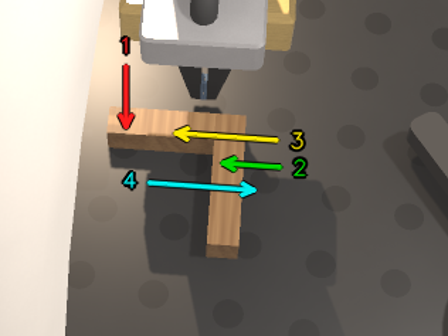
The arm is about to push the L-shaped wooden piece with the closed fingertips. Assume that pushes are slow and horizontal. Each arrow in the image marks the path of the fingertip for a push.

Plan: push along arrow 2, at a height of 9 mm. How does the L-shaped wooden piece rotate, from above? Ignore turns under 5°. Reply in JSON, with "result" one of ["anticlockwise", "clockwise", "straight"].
{"result": "straight"}
